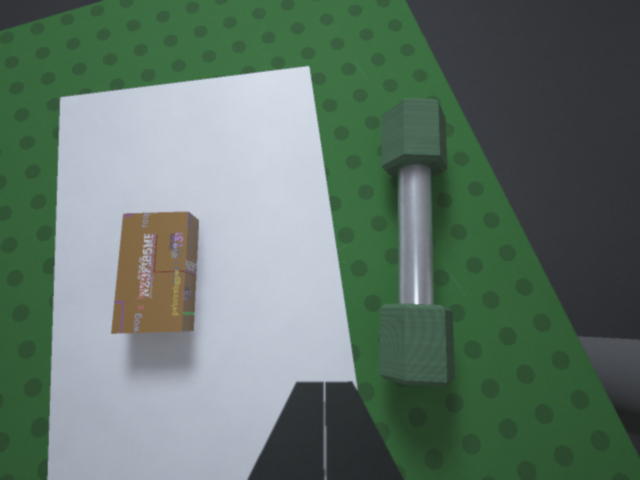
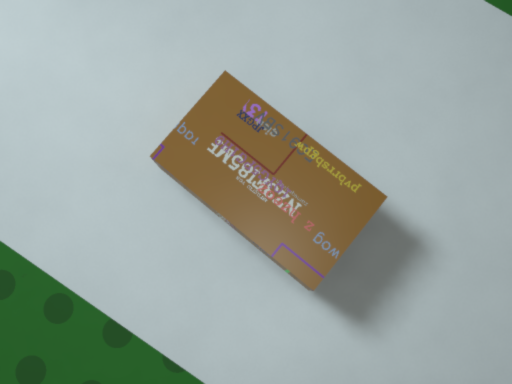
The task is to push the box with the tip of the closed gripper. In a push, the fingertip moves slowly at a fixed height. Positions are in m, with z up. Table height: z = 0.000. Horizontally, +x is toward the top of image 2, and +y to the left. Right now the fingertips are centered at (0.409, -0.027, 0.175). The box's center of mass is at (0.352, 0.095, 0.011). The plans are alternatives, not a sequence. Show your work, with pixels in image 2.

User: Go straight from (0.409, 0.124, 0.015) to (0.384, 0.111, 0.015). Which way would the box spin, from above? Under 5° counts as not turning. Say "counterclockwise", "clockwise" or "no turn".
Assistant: Center of mass: (267, 181)
Path: (201, 54) to (229, 108)
The line of the push goes through the center of mass.
That leaves almost no lever to turn it.
Answer: no turn

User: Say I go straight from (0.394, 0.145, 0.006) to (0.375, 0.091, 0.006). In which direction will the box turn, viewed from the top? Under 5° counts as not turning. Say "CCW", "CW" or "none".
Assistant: Center of mass: (267, 181)
Path: (156, 95) to (276, 135)
Looking along the push, its line passes 0.022 m left of the center of mass.
Pushing on the left turns it clockwise.
Answer: CW

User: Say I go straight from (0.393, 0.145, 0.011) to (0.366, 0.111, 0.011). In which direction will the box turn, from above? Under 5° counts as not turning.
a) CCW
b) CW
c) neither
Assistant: Center of mass: (267, 181)
Path: (155, 91) to (229, 151)
The line of the push goes through the center of mass.
That leaves almost no lever to turn it.
Answer: c

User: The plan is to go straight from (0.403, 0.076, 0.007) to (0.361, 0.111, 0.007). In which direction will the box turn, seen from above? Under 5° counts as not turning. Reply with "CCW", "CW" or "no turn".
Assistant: Center of mass: (267, 181)
Path: (308, 74) to (231, 165)
Looking along the push, its line passes 0.018 m right of the center of mass.
Pushing on the right turns it counterclockwise.
Answer: CCW
